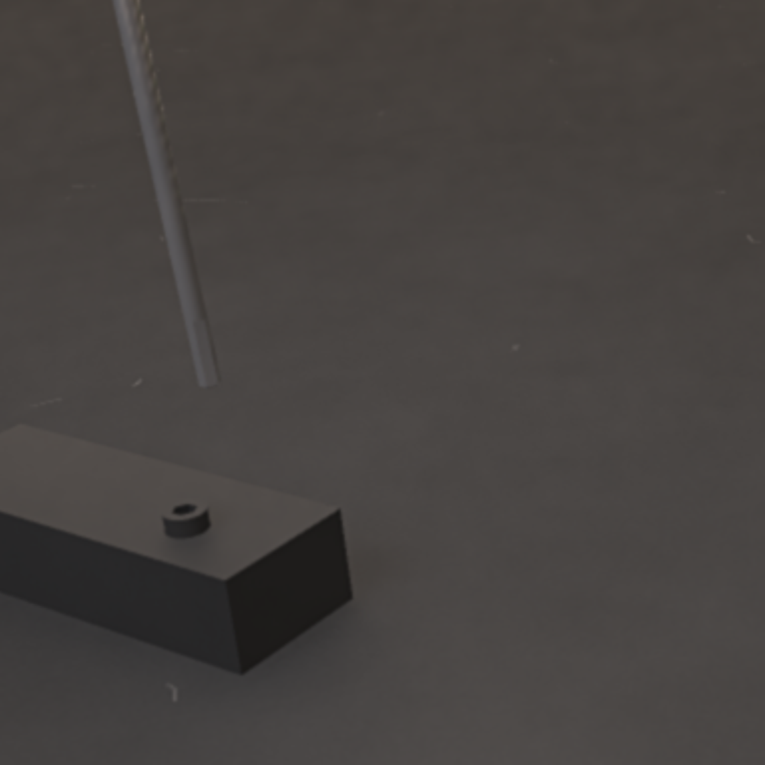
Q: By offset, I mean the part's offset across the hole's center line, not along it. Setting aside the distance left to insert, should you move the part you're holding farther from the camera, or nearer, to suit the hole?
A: Nearer
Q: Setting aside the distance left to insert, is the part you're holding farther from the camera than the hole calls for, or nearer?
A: Farther
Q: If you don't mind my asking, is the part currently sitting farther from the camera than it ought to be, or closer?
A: farther
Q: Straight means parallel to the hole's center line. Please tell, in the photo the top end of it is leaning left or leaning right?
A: left
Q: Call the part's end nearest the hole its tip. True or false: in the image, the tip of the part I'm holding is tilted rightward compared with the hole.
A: True
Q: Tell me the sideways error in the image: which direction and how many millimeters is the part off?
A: Right, 6 mm
